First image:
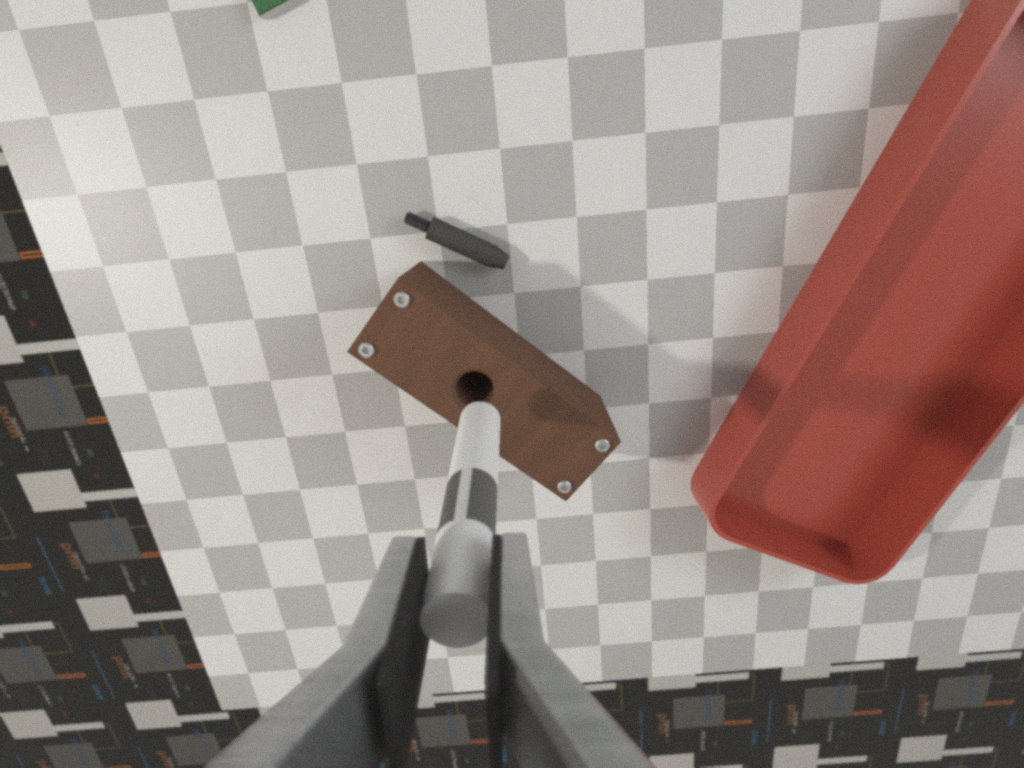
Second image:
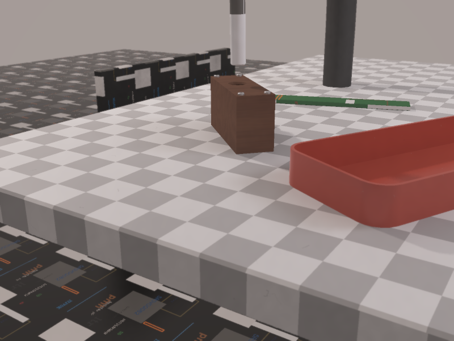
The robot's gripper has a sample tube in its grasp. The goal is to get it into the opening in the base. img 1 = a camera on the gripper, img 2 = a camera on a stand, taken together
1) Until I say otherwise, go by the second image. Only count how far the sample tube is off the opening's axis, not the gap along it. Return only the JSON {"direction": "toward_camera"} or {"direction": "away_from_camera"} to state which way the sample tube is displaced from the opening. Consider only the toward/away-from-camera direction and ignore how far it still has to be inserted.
{"direction": "toward_camera"}
